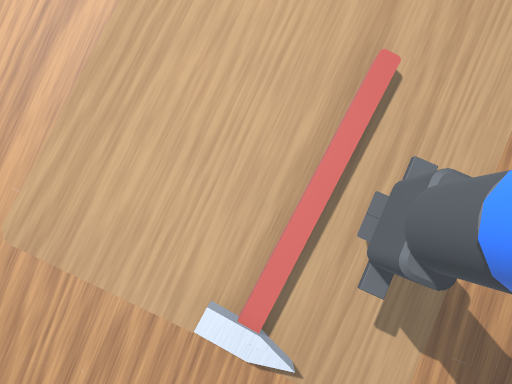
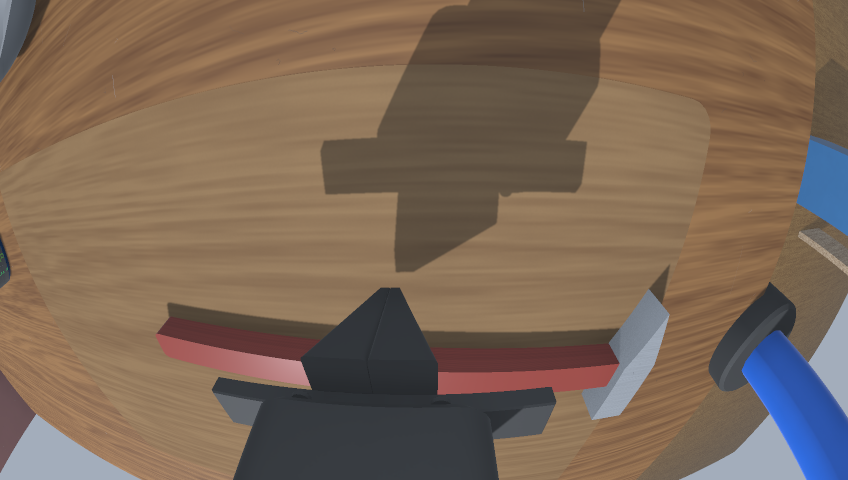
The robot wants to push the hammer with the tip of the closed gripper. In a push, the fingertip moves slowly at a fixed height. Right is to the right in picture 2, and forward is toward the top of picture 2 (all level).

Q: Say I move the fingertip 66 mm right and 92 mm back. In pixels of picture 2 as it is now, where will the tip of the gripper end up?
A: (515, 420)

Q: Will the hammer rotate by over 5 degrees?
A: Yes
